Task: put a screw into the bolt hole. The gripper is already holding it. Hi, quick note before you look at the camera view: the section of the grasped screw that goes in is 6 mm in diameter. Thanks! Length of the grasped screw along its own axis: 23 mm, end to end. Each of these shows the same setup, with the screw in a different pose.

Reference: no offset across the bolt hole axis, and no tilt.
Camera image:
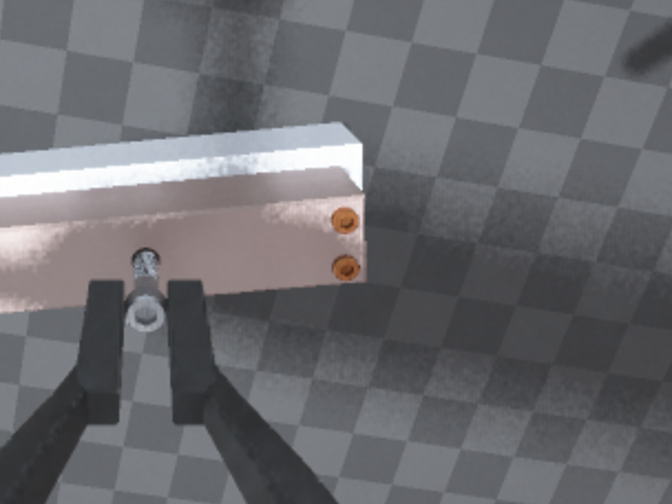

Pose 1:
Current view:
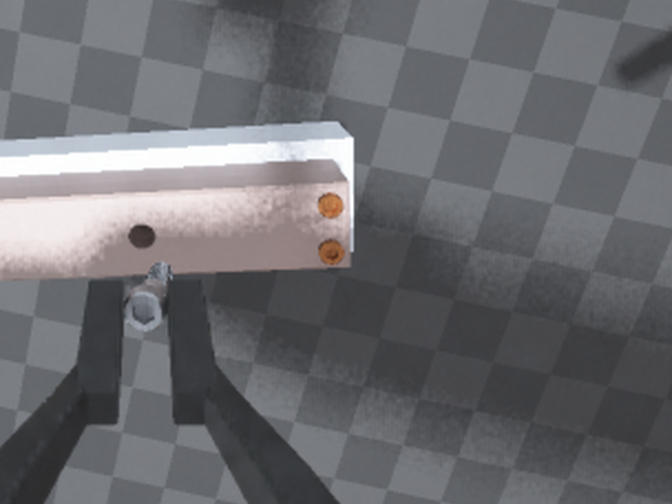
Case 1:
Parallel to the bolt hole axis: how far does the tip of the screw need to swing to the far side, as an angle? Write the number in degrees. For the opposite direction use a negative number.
-5
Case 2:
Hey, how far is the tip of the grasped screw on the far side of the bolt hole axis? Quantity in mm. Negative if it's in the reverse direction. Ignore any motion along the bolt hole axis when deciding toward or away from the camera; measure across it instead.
3.2
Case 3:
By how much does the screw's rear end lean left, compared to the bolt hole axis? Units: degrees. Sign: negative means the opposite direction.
8
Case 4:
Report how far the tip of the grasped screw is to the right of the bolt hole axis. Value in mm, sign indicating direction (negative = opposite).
6.2

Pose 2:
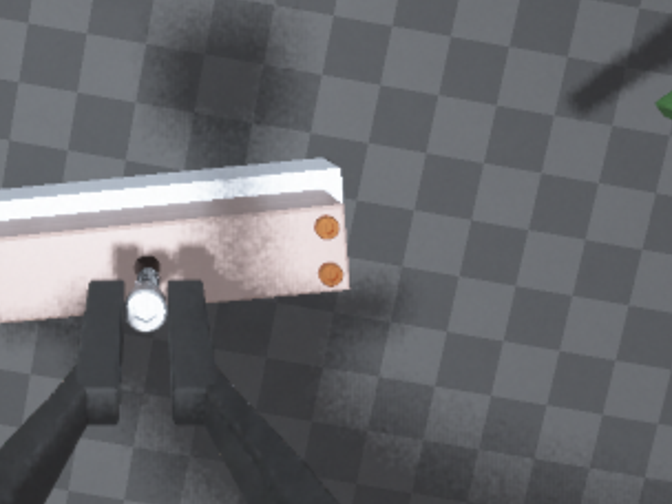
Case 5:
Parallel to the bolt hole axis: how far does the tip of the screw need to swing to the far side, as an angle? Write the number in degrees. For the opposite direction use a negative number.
-3
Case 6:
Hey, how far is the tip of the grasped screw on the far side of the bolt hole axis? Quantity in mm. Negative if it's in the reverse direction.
-2.1
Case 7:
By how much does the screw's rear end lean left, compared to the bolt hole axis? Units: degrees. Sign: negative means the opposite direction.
2
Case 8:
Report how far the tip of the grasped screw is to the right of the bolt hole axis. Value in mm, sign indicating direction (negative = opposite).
0.3

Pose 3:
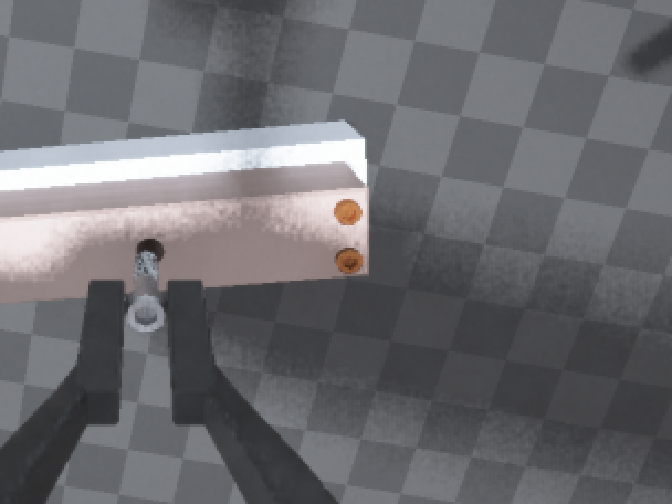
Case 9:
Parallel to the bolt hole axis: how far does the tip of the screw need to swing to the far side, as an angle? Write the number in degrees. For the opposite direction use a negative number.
2
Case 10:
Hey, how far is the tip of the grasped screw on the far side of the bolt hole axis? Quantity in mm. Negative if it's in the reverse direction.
1.5
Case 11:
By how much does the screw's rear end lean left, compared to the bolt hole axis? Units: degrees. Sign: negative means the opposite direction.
-1
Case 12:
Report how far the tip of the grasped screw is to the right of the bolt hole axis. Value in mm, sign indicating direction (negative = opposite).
-0.9

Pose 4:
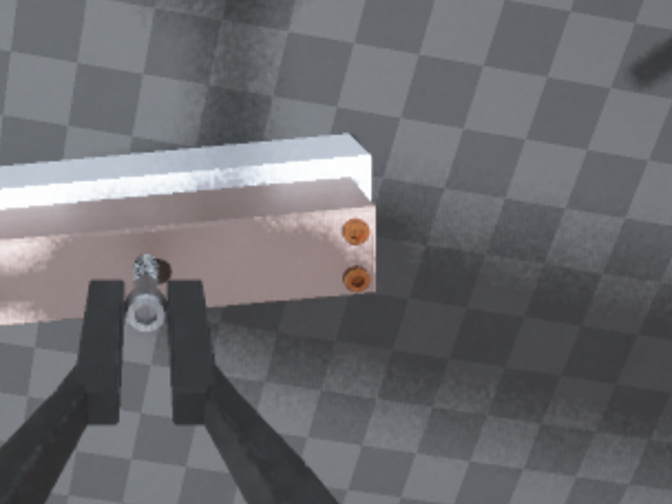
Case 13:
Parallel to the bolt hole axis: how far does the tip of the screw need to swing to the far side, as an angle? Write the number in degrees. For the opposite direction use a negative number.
-1
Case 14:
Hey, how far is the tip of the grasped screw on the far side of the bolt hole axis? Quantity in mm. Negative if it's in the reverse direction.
-2.4
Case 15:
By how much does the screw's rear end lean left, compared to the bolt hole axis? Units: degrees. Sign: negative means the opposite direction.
0
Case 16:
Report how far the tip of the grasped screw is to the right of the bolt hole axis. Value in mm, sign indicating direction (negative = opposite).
-2.9

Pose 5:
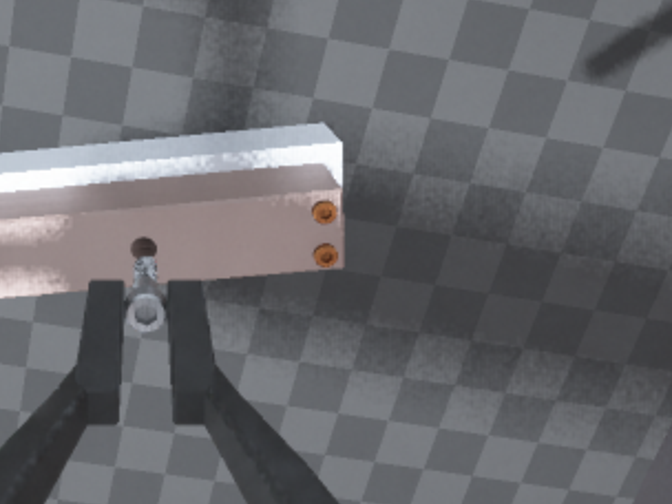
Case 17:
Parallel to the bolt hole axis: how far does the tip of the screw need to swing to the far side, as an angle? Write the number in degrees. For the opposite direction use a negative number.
-4
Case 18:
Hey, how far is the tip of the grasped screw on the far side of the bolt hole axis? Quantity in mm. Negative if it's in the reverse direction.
-3.6
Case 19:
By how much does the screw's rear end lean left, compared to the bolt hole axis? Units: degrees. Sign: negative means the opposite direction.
0
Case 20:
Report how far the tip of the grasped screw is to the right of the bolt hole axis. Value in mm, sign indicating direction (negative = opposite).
0.5

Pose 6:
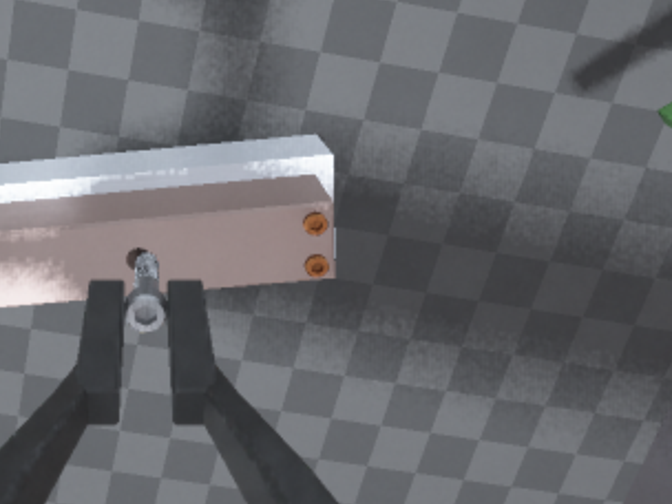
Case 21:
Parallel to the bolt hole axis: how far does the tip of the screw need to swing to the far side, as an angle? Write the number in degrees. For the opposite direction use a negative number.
-1
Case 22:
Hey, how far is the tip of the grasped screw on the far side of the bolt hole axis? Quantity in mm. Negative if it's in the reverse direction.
-9.4
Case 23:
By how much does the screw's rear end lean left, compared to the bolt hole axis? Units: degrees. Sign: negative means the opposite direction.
1
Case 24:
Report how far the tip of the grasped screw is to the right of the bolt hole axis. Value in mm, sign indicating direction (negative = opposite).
2.3
